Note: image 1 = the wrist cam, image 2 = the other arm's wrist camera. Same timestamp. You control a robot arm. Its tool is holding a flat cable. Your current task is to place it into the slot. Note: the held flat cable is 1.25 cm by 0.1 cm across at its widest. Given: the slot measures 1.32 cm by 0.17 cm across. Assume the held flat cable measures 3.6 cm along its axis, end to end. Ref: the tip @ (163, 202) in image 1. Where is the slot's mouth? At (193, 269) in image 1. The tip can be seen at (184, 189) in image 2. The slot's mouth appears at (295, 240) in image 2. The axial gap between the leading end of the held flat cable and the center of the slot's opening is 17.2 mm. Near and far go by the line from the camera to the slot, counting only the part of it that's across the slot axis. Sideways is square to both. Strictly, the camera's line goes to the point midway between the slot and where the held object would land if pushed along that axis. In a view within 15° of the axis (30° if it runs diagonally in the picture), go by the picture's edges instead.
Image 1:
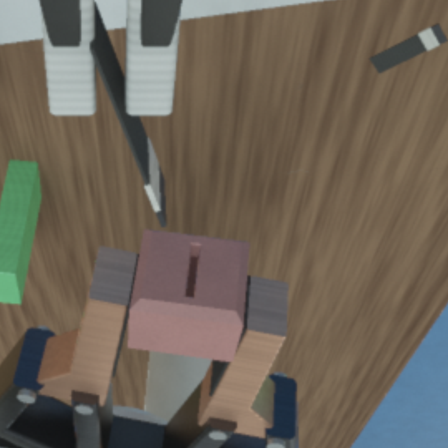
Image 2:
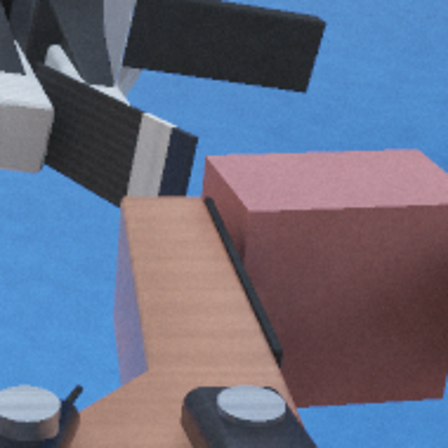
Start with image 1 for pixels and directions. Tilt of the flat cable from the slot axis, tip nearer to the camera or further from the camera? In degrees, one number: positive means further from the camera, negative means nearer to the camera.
-2
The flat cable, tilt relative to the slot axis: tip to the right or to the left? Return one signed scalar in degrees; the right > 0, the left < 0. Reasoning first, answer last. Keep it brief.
Tip at (163, 202)
30 mm back along its center line: (106, 58)
If it were straight, that would be at (176, 58)
The difference has a component of 70.7 px to the left
At about 6.8 px/mm, that's 70.7 / 6.8 = 10.4 mm
Its tail end leans asin(10.4 / 30) = 20° that way, so its tip points to the right
Answer: 20
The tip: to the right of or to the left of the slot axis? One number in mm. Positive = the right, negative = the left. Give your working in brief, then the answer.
Tip at (163, 202), slot at (193, 269)
Gap along the axis ≈ 17.2 mm
Pushed straight in, it lands at (157, 261)
Its miss has a component of 35.9 px to the left
Scale that way ≈ 4.99 px/mm
Offset = 35.9 / 4.99 = 7.2 mm
Answer: -7.2
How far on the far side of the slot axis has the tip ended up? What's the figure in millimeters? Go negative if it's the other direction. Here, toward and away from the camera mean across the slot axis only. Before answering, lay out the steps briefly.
Image 1: tip at (163, 202), slot at (193, 269)
Image 2: tip at (184, 189), slot at (295, 240)
Let g be the gap along the axis, d the offset away from image 1's camera, and s the offset to the right in image 1
s ≈ -7.2 mm
In image 1 it looks 11.1 mm out along the axis: 0.62 g + 0.79 d + 0.03 s = 11.1
In image 2 it looks 12.6 mm out along the axis: 0.53 g - 0.62 d - 0.57 s = 12.6
Solving: g = 17.1 mm, d = 0.9 mm
Answer: 0.9
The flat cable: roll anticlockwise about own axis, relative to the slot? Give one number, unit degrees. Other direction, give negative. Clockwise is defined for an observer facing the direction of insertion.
9
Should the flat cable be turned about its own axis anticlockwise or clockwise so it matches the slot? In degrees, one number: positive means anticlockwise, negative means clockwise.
-9
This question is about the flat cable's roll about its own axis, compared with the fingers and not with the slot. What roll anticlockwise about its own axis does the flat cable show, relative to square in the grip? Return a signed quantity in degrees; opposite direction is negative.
-1
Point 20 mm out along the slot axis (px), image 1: (204, 199)
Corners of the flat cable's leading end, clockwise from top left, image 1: (159, 180), (164, 179), (166, 226), (161, 227)
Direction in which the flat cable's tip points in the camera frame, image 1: [0.34, 0.56, 0.76]
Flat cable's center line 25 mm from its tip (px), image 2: (72, 128)
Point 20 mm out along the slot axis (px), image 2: (237, 171)
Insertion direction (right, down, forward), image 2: [0.16, 0.45, -0.88]
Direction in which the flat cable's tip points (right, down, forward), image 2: [0.49, 0.38, -0.78]
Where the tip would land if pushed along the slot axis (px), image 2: (228, 250)
